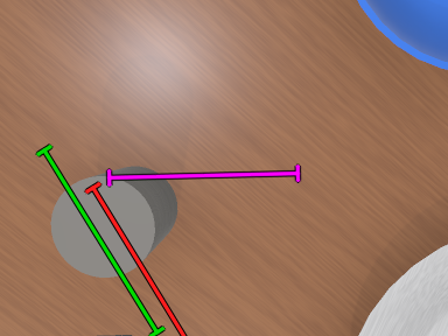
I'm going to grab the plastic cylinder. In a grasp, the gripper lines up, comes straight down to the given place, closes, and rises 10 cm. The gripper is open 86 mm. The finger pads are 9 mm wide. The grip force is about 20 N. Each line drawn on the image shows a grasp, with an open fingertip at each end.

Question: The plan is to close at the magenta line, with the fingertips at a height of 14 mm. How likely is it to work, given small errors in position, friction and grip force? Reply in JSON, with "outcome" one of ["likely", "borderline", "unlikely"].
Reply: {"outcome": "unlikely"}
